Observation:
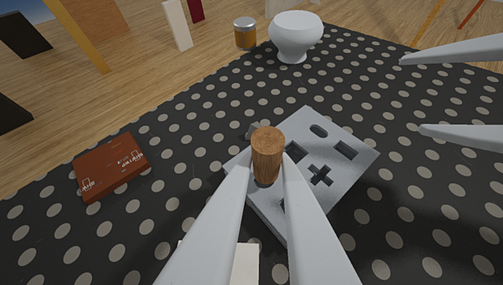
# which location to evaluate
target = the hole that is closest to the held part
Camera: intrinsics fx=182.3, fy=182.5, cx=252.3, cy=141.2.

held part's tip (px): x=266, y=172
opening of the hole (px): x=263, y=177
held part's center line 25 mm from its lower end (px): x=266, y=160
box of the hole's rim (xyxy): [252, 166, 275, 188]
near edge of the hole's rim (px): x=263, y=188
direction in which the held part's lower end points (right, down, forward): [0.04, 0.55, 0.84]
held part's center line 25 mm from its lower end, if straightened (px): x=266, y=159
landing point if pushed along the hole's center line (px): x=265, y=180

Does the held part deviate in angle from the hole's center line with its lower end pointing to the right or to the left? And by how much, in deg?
0.4° left

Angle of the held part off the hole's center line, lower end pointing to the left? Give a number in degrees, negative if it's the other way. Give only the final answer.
0.4

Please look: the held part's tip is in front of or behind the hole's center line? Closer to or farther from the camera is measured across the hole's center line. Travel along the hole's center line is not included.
in front

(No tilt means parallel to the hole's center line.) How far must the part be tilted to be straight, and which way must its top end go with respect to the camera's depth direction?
2.3 degrees, top end away from the camera

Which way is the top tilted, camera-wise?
Toward the camera.
